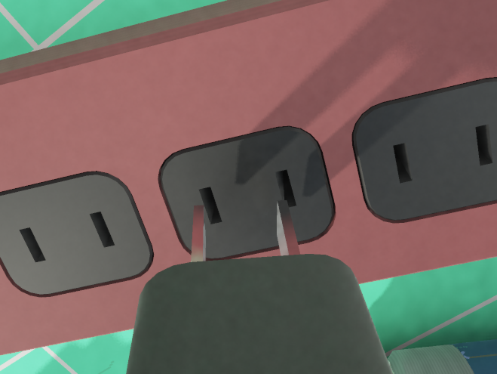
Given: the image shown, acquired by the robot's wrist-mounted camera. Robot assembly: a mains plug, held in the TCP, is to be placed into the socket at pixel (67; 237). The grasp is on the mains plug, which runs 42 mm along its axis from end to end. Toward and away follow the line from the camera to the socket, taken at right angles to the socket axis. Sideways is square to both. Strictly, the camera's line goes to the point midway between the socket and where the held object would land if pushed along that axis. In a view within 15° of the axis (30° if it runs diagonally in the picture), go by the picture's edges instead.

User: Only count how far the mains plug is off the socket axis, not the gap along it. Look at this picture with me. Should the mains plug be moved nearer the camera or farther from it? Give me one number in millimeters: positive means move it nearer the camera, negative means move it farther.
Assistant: -18.0 mm
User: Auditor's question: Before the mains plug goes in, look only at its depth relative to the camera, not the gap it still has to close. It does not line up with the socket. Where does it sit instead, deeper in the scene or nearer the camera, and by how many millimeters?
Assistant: Nearer the camera, 18.0 mm
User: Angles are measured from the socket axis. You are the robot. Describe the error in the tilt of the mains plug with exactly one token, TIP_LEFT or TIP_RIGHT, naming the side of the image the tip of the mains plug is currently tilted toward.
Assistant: TIP_LEFT
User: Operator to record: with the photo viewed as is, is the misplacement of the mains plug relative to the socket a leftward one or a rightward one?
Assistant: Rightward
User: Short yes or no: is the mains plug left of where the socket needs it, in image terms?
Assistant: No
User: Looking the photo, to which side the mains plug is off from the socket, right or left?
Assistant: Right
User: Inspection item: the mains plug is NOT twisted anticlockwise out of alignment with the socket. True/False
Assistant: True
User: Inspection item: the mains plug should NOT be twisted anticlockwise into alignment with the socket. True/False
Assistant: False
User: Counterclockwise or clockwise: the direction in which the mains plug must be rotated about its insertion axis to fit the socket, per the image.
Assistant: counterclockwise
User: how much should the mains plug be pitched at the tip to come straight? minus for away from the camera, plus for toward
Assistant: -2°
